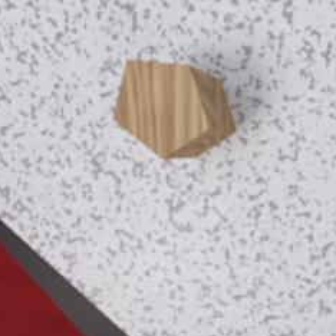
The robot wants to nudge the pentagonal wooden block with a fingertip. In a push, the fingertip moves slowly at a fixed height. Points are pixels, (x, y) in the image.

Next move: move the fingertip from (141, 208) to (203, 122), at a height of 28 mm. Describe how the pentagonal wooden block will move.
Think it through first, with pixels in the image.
In the image, it goes mostly up.
The center of mass is at (180, 111). Projected to the push's height, it's at (174, 110).
The push's line passes right of the center of mass.
Pushing up, right of the center of mass, turns it counterclockwise.
Answer: It slides, and turns counterclockwise by about 45° (seen from above).
